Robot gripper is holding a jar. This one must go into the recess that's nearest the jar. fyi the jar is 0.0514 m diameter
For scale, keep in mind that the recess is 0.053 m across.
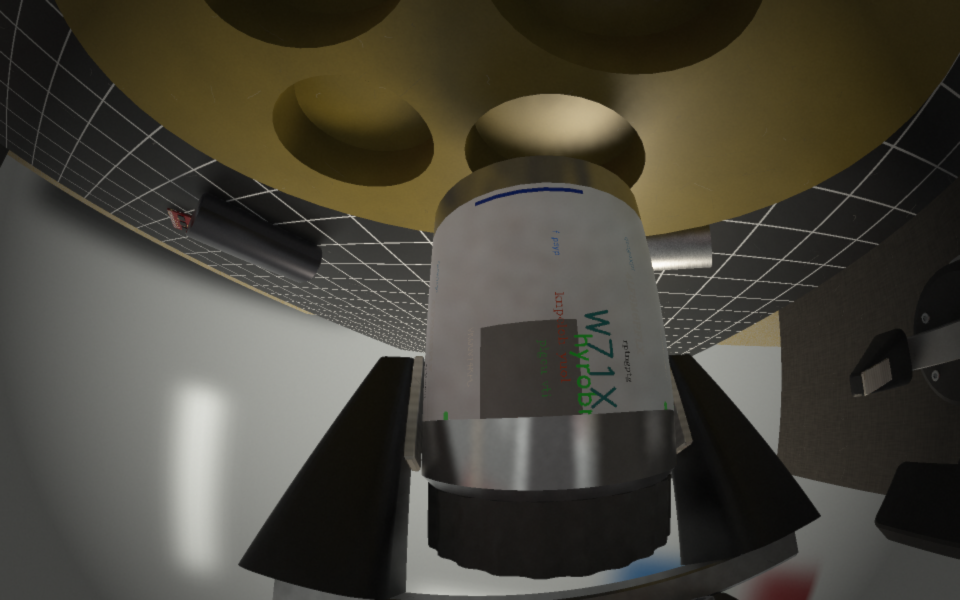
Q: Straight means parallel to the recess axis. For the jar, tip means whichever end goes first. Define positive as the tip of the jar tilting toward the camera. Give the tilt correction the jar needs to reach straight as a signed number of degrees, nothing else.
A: 5
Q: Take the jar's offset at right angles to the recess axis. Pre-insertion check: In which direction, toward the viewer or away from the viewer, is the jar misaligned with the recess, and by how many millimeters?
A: Toward the viewer, 2.9 mm
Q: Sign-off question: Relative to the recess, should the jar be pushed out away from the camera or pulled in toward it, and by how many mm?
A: Out away from the camera, 2.9 mm
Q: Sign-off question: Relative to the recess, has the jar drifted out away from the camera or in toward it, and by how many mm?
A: In toward the camera, 2.9 mm
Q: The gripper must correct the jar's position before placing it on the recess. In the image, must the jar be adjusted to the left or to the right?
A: To the right
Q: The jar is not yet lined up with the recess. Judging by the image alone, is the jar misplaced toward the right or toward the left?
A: Toward the left
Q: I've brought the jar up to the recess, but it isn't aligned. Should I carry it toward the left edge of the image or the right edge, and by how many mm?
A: The right edge, 4.0 mm
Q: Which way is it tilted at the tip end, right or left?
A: left
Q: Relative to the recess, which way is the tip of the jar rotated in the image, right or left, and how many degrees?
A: Left, 8 degrees
